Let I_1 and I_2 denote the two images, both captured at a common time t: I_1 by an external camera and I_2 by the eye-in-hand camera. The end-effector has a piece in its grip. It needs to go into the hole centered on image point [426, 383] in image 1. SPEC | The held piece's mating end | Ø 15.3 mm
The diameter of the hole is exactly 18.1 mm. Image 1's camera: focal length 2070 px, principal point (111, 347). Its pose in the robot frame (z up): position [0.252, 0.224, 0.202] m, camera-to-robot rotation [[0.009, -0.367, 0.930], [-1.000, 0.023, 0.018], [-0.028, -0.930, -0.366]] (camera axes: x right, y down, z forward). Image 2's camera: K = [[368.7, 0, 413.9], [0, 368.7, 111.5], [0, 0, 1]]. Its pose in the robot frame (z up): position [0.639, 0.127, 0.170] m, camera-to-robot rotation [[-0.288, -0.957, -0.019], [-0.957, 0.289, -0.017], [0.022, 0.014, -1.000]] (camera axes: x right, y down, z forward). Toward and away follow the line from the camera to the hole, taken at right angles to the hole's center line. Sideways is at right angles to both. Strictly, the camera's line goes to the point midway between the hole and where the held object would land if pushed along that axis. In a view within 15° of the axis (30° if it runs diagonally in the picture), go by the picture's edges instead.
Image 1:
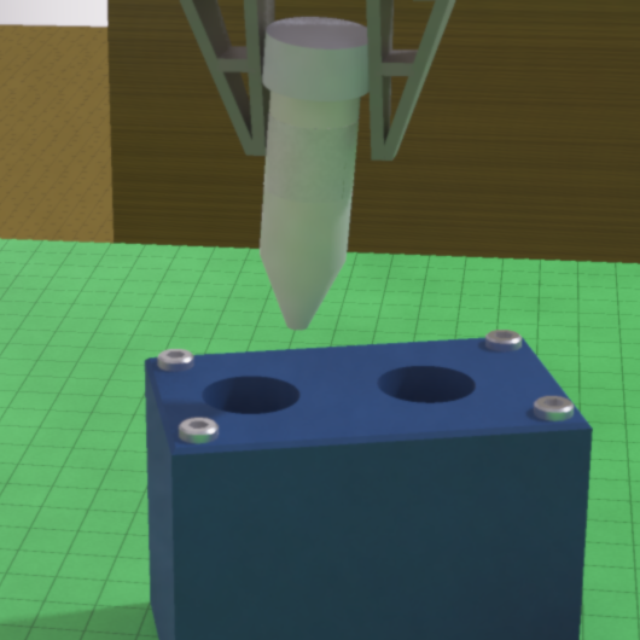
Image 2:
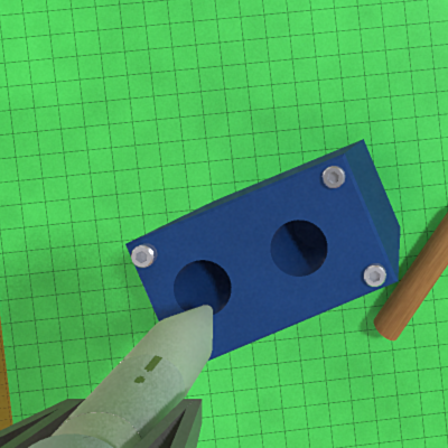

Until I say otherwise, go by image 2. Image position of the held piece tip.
(205, 311)

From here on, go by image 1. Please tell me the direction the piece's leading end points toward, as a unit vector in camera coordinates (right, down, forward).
[-0.03, 0.90, 0.43]

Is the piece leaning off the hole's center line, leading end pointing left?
Yes

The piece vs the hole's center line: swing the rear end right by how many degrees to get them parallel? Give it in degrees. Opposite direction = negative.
-4

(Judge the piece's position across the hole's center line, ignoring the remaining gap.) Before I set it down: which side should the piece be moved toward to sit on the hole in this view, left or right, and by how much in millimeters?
Right, 23.6 millimeters

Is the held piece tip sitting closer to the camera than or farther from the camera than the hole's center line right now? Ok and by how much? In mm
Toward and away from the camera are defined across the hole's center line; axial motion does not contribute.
Closer, 7.9 mm

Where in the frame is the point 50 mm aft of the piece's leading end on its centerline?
(318, 59)

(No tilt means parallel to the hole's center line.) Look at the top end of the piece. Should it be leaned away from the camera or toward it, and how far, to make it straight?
Away from the camera, 4 degrees

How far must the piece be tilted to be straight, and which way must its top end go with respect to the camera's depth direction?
4 degrees, top end away from the camera

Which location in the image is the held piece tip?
(297, 326)

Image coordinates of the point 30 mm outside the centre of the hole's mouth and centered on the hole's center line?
(430, 229)

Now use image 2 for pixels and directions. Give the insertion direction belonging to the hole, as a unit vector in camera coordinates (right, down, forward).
[-0.02, -0.01, 1.00]

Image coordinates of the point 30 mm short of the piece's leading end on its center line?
(135, 403)

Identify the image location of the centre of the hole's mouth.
(299, 248)

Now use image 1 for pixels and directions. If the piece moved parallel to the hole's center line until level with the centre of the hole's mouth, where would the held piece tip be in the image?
(296, 398)

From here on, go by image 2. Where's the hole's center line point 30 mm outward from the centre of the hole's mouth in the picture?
(261, 297)

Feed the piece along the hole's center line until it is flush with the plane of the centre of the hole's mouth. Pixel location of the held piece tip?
(229, 286)

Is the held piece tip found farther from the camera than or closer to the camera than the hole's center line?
Farther

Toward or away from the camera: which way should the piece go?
Toward the camera

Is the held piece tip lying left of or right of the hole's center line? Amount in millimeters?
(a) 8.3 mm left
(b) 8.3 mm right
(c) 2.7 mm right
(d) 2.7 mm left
a
